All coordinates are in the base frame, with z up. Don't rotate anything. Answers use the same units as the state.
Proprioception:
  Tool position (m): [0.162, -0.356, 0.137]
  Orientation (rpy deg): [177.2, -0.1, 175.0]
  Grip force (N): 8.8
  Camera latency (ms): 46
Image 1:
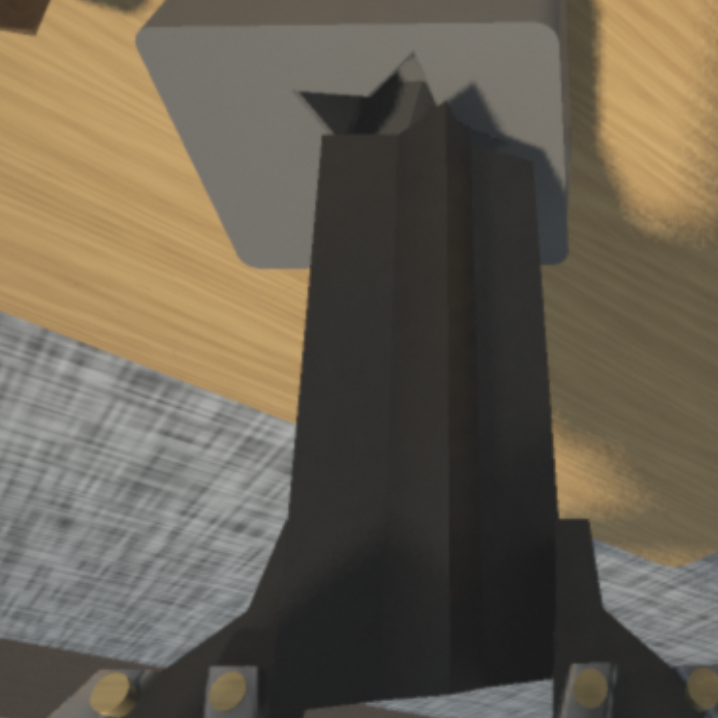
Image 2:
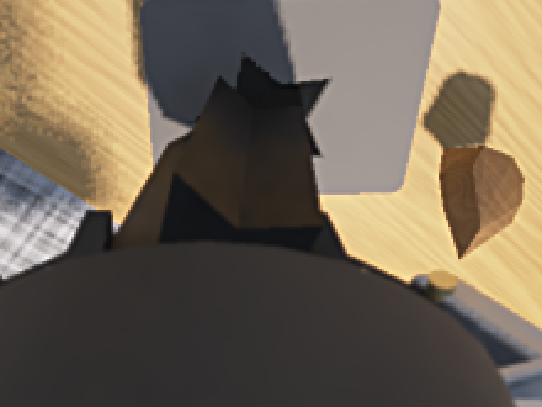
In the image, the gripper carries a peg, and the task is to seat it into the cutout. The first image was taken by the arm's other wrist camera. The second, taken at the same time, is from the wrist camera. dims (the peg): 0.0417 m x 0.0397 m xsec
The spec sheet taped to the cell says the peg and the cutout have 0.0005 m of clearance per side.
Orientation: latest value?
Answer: [177.2, -0.1, 175.0]

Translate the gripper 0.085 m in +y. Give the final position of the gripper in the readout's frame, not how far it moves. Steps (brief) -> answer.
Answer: Now at [0.162, -0.356, 0.137]
Move by [0.000, 0.085, 0.000]
x: 0.162 + 0.000 = 0.162
y: -0.356 + 0.085 = -0.271
z: 0.137 + 0.000 = 0.137
=> [0.162, -0.271, 0.137]
